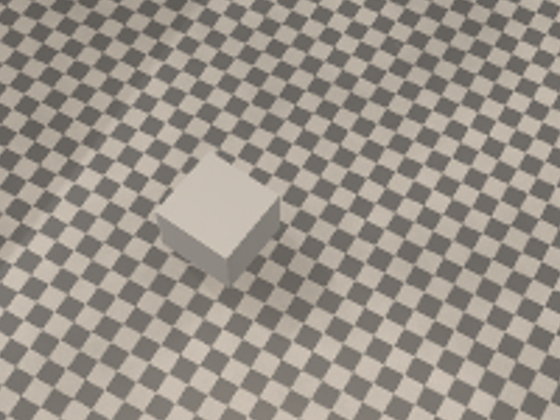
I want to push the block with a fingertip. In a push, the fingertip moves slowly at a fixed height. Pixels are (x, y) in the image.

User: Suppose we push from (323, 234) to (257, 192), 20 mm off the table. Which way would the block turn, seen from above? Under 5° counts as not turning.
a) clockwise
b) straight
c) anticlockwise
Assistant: c
